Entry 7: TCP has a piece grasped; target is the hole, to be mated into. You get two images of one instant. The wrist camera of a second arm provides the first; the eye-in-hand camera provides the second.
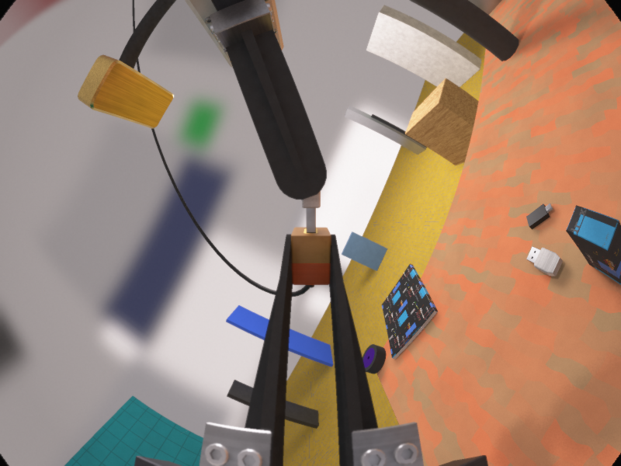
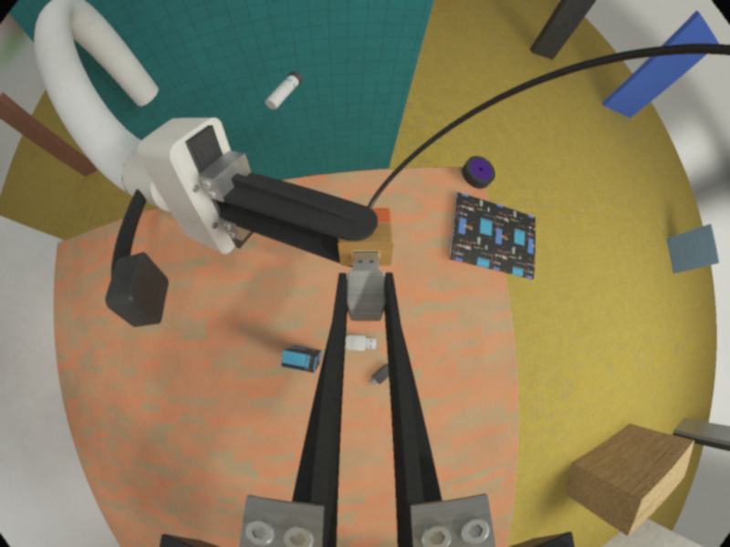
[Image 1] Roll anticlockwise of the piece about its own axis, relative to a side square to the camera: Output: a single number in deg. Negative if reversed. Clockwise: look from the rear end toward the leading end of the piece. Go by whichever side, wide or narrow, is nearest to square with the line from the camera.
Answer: 0

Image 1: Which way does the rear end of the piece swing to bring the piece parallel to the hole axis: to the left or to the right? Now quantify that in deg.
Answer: 0°

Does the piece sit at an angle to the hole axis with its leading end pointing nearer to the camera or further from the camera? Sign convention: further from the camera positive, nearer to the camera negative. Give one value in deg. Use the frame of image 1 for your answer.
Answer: 0
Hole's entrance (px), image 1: (310, 231)
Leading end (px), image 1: (311, 230)
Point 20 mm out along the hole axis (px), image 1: (310, 191)
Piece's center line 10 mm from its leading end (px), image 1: (311, 210)
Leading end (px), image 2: (365, 255)
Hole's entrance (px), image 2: (365, 254)
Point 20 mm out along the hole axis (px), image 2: (366, 289)
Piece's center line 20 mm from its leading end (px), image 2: (365, 290)
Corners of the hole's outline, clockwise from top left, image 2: (353, 251), (378, 251), (378, 257), (353, 257)
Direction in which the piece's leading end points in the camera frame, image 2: [0.00, -0.84, 0.55]
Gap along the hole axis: 0 mm
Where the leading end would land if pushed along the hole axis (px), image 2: (365, 254)
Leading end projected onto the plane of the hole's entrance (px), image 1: (311, 231)
